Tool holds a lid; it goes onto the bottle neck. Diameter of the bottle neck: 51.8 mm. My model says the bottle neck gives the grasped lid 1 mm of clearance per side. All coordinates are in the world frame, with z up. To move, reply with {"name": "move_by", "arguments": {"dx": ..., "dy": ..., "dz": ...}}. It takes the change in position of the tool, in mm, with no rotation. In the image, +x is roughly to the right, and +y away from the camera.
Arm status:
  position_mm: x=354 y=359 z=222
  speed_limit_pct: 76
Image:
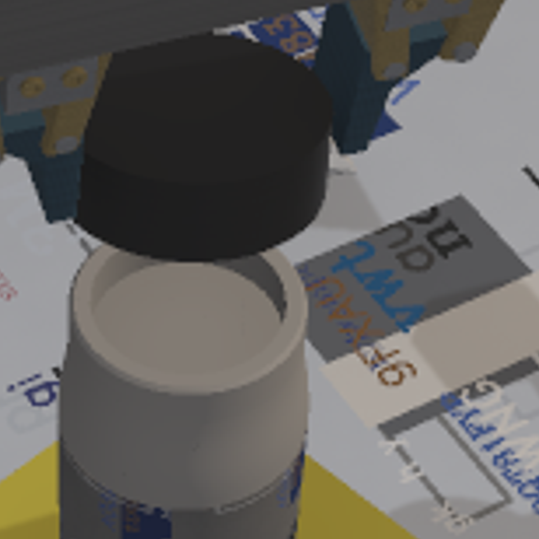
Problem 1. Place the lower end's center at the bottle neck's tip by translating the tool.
{"name": "move_by", "arguments": {"dx": 1, "dy": -2, "dz": -33}}

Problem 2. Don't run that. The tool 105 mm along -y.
{"name": "move_by", "arguments": {"dx": 0, "dy": -105, "dz": 0}}
